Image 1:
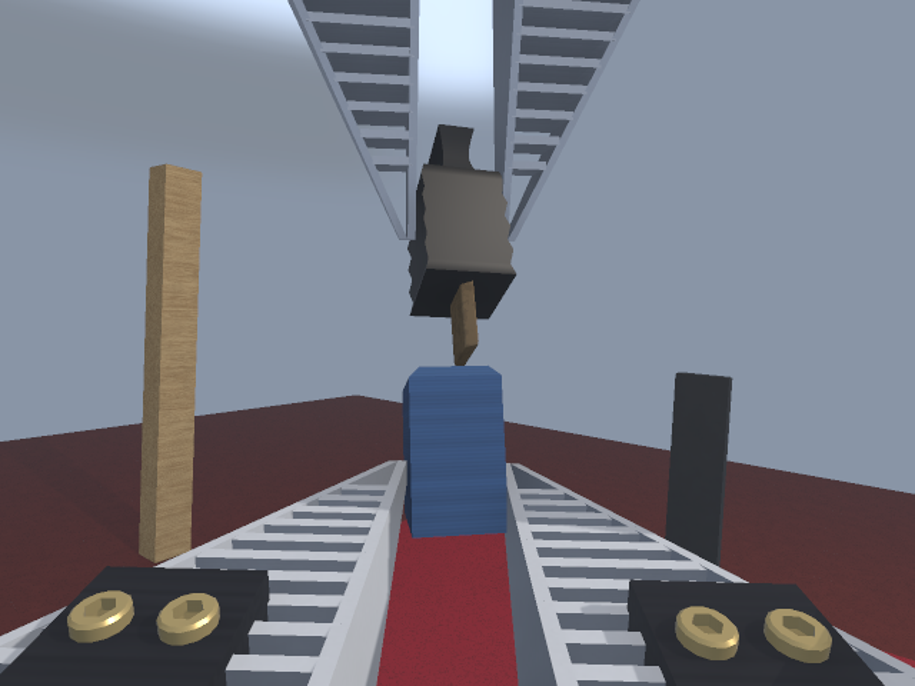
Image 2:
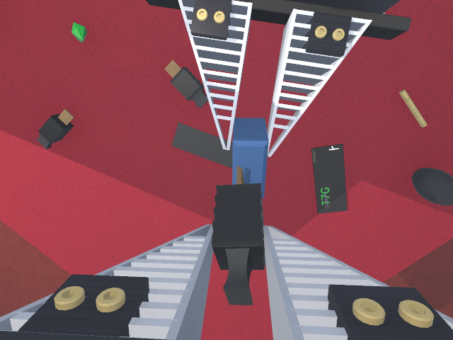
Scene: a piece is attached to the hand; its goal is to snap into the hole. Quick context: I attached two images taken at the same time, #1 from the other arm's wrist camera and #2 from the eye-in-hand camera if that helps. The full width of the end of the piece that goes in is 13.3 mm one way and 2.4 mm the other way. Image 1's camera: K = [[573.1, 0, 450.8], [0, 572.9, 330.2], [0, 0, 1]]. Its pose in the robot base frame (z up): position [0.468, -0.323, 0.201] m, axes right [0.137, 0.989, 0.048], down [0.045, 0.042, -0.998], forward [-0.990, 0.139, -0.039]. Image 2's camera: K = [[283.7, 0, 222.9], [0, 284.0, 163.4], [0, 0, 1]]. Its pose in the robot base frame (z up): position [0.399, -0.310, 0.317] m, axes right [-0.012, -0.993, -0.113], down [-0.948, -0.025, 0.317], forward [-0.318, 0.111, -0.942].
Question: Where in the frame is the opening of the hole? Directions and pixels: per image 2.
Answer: (247, 179)
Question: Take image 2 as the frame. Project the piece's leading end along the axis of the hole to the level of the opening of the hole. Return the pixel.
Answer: (240, 170)
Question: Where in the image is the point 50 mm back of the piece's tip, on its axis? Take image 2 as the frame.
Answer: (239, 282)
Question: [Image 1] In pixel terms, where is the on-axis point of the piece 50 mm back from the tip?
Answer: (450, 167)
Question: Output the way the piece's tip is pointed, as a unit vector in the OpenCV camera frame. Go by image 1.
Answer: [0.06, 0.90, -0.43]
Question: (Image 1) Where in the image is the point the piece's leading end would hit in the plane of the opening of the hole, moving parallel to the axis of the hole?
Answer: (465, 373)
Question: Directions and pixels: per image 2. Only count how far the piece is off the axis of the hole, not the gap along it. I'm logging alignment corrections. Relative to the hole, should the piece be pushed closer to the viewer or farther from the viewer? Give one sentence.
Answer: It should be pushed farther from the viewer.
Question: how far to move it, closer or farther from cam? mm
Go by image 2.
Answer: farther, 4.8 mm
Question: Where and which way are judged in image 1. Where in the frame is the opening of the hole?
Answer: (447, 376)
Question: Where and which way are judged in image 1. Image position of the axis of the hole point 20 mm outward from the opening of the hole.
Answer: (444, 285)
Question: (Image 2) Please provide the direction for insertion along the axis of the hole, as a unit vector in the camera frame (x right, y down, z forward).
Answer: [0.06, -0.52, 0.85]
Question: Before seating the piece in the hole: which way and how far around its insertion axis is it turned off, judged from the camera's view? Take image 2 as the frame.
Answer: counterclockwise 7°
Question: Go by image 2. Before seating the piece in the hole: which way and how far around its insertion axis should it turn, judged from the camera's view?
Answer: clockwise 7°
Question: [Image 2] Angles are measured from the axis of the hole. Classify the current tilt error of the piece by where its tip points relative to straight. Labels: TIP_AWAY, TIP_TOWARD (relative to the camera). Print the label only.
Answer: TIP_TOWARD
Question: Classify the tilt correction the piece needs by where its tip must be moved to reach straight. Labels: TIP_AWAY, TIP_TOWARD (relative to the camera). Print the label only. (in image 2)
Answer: TIP_AWAY
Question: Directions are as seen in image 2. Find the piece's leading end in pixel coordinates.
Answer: (240, 174)
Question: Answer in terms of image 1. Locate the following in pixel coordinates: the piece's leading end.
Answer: (465, 356)
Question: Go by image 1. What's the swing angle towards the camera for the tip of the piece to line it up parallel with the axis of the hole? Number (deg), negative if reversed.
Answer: -15
